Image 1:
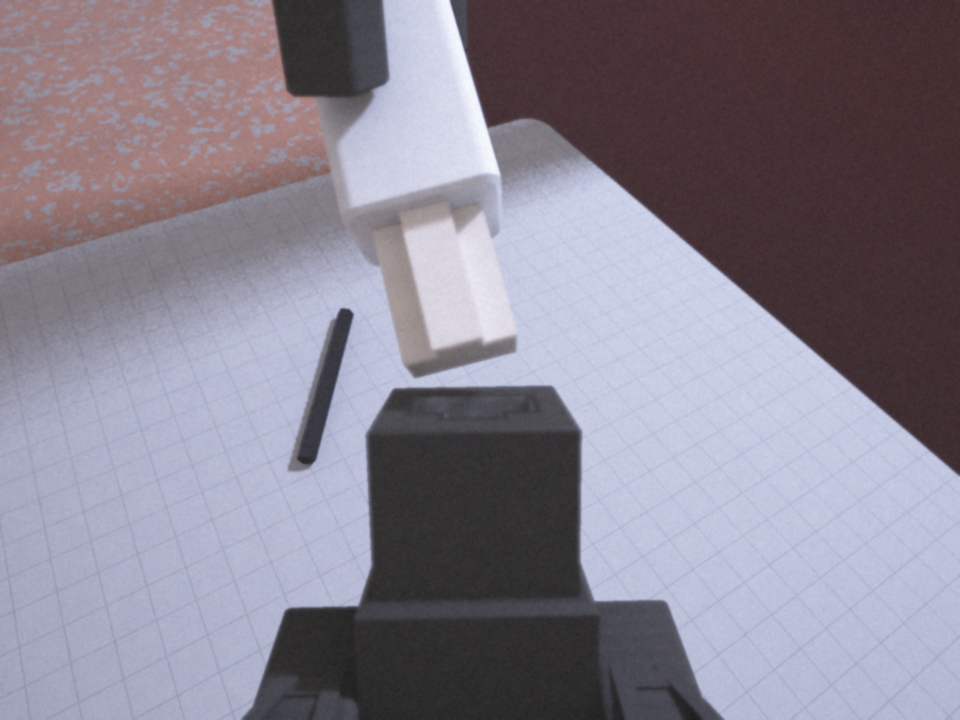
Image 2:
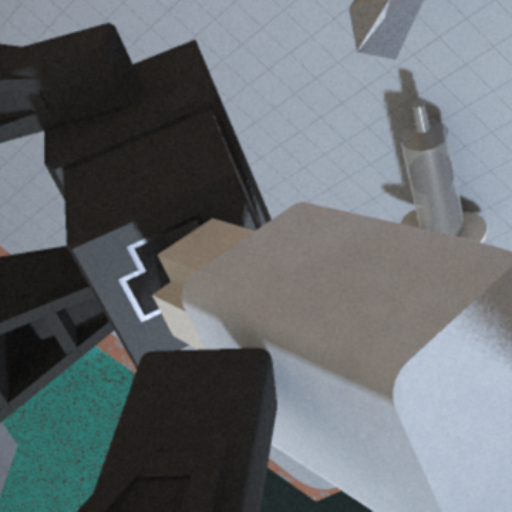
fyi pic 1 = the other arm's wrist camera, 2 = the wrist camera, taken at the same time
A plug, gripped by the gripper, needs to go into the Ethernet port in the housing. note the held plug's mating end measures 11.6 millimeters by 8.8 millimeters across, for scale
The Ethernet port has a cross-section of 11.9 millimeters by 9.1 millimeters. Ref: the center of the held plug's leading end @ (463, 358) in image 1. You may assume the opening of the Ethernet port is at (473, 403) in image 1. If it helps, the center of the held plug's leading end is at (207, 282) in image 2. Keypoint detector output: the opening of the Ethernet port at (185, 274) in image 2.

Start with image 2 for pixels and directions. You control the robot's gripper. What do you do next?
Tilt the plug's tail end 20.2° left and 17.8° to the far side, pivoting on its tip. Move the plug 0.19 cm left and 0.13 cm to the far side. Then push it straight in.
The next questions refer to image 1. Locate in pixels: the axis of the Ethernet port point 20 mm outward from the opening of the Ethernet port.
(470, 199)
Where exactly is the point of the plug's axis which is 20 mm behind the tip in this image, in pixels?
(419, 187)
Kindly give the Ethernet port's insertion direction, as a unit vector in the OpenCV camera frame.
[0.01, 0.99, 0.16]
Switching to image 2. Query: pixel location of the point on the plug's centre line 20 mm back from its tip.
(305, 323)
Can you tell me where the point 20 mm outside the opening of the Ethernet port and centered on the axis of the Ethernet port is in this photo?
(216, 403)
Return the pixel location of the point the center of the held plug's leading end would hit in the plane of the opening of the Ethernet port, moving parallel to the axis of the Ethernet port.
(201, 259)
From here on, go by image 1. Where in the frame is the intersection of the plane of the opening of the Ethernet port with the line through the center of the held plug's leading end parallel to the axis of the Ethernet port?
(464, 399)
